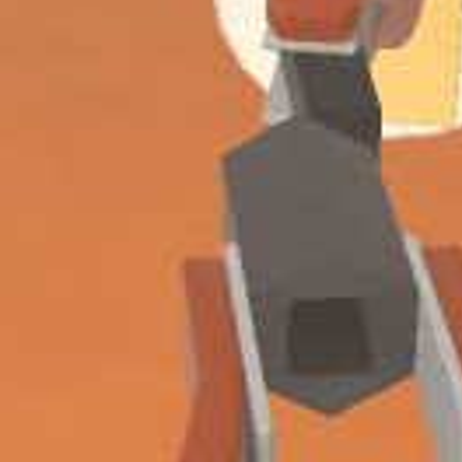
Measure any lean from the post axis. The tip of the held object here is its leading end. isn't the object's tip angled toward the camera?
no
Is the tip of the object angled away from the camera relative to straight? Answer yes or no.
yes
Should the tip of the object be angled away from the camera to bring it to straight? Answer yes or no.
no
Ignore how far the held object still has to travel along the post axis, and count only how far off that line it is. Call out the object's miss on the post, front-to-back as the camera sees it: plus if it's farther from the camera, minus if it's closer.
+1.7 mm
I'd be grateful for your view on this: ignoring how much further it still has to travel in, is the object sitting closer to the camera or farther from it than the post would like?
farther
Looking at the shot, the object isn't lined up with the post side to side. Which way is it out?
Left
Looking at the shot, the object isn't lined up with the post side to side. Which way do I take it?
Right
